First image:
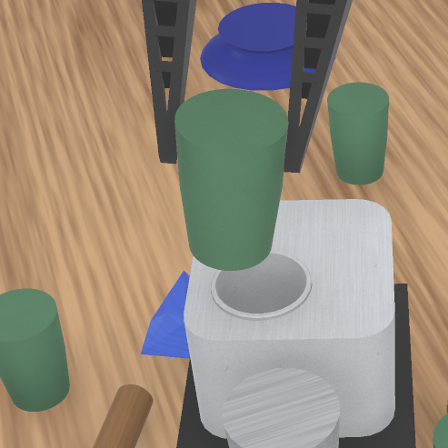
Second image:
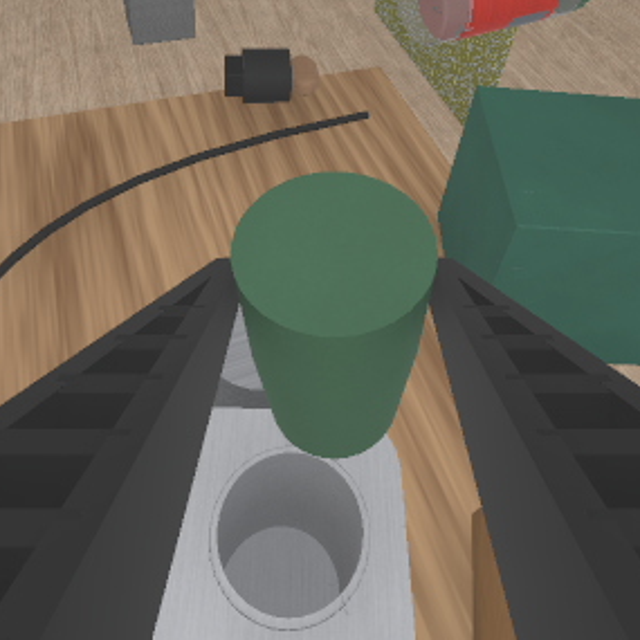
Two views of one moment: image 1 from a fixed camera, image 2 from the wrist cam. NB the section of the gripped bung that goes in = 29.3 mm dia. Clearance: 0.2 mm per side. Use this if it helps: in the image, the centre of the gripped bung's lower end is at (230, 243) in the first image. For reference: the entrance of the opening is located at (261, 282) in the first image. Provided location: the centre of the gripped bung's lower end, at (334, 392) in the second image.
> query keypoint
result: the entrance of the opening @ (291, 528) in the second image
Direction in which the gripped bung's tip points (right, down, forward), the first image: [-0.08, 0.74, 0.66]
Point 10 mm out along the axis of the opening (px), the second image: (294, 509)
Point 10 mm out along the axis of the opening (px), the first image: (258, 259)
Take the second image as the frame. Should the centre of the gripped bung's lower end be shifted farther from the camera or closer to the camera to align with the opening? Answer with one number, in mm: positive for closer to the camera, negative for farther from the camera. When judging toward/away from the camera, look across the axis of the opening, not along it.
15.1
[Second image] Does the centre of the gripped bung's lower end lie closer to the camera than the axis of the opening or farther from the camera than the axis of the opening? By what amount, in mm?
Farther, 15.1 mm
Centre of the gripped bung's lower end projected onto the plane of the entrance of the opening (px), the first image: (239, 312)
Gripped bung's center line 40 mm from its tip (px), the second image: (334, 263)
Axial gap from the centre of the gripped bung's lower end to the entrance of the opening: 28.6 mm
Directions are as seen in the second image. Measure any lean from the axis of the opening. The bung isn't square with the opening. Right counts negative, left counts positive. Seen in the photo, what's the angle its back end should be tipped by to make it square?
-6°
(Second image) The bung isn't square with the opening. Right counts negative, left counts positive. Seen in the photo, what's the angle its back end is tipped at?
6°
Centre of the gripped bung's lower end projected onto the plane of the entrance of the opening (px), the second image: (320, 456)
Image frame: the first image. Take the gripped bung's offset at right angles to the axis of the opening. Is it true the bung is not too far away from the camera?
Yes
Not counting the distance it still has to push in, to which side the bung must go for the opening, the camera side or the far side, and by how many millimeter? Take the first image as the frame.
To the far side, 13.2 mm.
